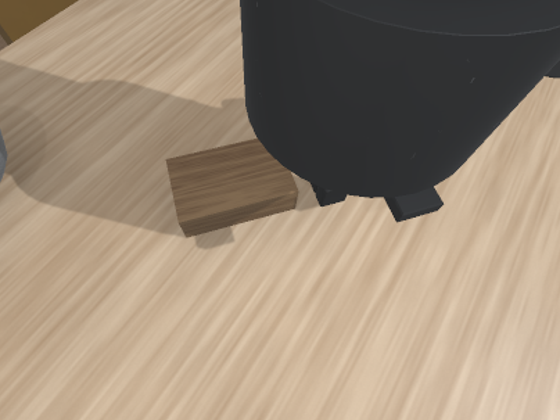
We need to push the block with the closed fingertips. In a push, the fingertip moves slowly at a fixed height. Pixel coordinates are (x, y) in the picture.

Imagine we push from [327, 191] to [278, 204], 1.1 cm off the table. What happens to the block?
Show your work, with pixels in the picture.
In the picture, it goes mostly left.
The center of mass is at [232, 184].
The push's line passes below the center of mass.
Pushing left, below the center of mass, turns it clockwise.
Answer: It slides, and turns clockwise by about 10° (seen from above).
